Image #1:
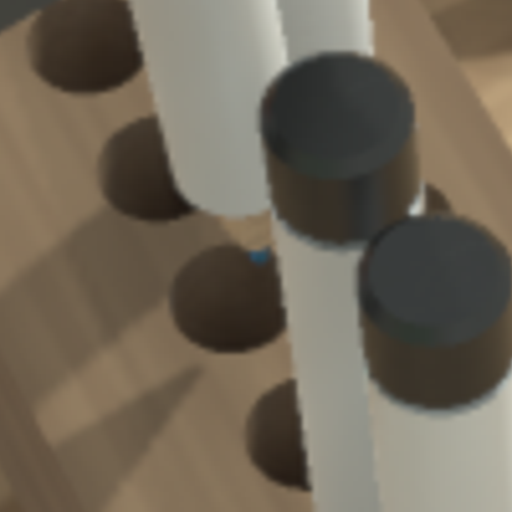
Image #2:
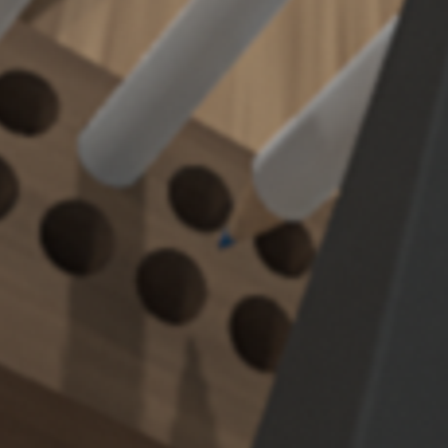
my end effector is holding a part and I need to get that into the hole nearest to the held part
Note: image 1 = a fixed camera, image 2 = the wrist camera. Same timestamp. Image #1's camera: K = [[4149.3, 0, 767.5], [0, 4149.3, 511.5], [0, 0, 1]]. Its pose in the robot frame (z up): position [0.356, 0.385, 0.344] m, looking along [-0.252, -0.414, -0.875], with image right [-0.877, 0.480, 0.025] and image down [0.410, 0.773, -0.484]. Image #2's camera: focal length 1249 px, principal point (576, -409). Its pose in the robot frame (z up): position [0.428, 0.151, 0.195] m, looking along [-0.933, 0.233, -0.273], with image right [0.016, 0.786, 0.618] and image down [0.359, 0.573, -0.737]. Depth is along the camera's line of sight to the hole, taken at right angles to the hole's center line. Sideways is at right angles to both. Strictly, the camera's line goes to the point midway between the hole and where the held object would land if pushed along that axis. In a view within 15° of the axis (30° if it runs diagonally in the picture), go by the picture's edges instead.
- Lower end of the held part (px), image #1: (261, 257)
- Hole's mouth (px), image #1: (234, 298)
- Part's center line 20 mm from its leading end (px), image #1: (233, 133)
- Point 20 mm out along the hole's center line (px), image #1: (212, 167)
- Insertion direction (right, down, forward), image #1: [-0.02, 0.48, 0.87]
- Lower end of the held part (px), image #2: (220, 245)
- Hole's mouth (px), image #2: (172, 285)
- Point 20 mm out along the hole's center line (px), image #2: (250, 198)
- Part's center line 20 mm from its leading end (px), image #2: (303, 165)
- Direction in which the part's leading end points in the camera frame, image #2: [-0.64, 0.70, 0.31]
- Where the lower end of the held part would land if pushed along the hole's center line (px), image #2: (190, 279)
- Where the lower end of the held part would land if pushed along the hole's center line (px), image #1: (268, 308)
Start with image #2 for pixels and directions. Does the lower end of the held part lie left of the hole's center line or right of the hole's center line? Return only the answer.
Right
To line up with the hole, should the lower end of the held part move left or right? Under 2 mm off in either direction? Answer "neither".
neither
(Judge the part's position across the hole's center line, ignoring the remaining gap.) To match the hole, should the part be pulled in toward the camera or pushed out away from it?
Pulled in
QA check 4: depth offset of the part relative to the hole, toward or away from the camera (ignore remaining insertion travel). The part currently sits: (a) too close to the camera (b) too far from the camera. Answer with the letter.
b
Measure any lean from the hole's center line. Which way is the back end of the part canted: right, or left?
It's canted right.
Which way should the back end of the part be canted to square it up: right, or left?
It should be canted left.
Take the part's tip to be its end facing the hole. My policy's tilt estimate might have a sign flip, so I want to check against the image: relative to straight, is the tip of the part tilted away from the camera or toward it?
The tip is tilted away from the camera.
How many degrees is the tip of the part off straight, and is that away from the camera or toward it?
2°, away from the camera
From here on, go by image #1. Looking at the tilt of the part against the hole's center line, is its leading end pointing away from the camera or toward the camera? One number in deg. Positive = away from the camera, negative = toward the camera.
3
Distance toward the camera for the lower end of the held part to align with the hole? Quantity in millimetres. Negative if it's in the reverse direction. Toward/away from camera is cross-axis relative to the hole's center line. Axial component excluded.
-1.5
